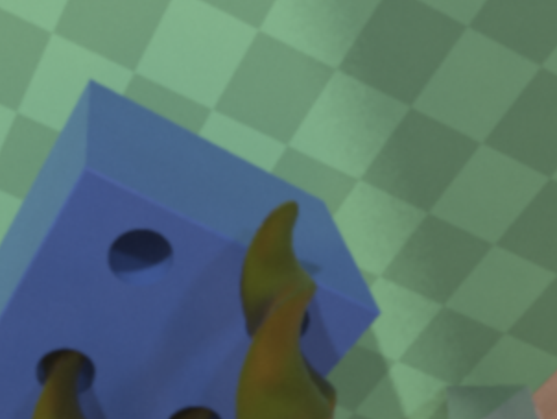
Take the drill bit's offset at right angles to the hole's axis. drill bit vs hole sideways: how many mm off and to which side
25.9 mm, right
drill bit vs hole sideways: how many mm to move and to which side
25.9 mm, left
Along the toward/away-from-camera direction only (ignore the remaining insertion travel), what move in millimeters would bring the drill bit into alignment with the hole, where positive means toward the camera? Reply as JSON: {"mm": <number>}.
{"mm": -1.6}
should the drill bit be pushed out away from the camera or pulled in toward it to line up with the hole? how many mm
pushed out away from the camera, 1.6 mm
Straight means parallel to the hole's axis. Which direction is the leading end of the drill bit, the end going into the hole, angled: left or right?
right
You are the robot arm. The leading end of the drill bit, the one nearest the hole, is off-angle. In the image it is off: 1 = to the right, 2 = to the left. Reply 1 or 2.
1
